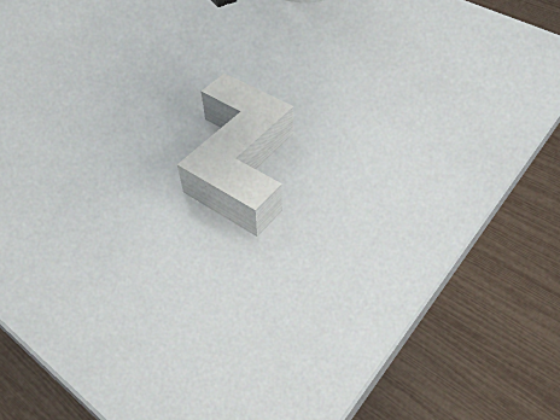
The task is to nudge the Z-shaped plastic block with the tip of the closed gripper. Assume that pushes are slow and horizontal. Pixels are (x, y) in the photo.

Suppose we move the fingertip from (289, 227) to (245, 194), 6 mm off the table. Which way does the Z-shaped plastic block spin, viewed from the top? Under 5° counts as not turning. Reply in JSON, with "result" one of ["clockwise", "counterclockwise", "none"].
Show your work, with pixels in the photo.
In the photo, it goes mostly left.
The center of mass is at (239, 148). Projected to the push's height, it's at (240, 156).
The push's line passes below the center of mass.
Pushing left, below the center of mass, turns it clockwise.
Answer: {"result": "clockwise"}
